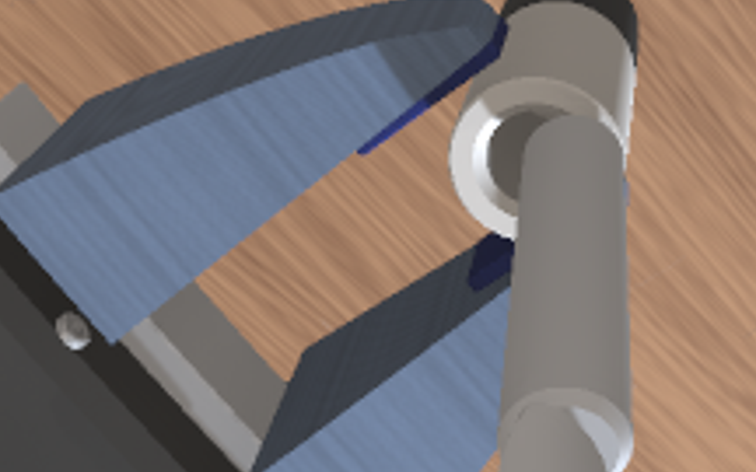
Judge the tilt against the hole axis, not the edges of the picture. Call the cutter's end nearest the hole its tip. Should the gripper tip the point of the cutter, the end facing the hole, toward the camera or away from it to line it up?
Away from it

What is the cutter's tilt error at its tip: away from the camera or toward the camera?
The tip is off by 4° toward the camera.

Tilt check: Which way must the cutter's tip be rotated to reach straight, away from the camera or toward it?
The tip must be rotated 4° away from the camera.

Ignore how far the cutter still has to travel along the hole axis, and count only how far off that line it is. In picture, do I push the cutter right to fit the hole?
No

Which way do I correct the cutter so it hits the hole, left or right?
left

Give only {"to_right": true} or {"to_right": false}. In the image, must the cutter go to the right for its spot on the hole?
{"to_right": false}

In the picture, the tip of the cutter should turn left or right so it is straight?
right

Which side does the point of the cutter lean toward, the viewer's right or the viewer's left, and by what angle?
The viewer's left, 4°

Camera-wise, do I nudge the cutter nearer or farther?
farther

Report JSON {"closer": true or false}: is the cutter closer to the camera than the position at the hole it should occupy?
{"closer": true}

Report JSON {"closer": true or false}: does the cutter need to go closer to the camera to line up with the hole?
{"closer": false}
